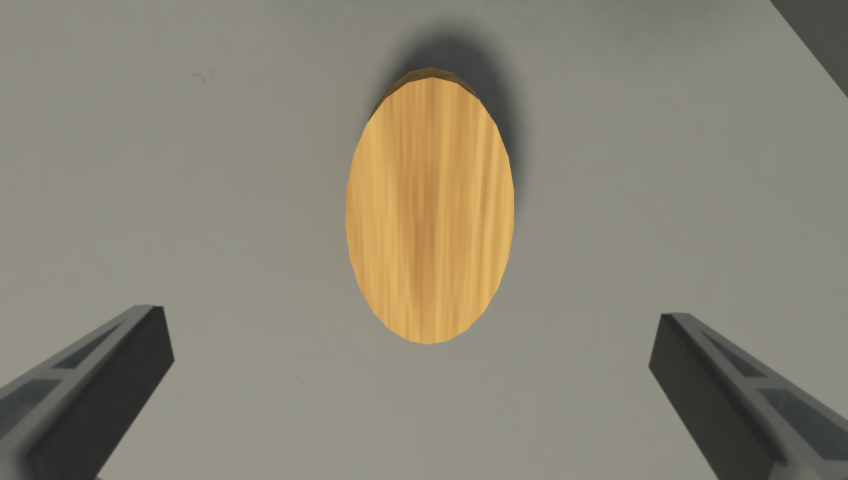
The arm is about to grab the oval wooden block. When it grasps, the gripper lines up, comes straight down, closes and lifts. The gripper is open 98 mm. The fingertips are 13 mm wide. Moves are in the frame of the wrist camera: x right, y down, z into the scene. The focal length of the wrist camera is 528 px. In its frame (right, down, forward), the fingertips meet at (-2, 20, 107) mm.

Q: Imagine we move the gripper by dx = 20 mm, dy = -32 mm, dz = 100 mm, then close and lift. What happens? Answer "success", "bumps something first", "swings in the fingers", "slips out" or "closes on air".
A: success

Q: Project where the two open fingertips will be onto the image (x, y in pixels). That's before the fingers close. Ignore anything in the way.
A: (343, 207) and (593, 211)

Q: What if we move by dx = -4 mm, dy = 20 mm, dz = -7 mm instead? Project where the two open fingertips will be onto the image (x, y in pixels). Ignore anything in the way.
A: (128, 448) and (647, 453)

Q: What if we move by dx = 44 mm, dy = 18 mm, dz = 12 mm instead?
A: (393, 404) and (826, 409)
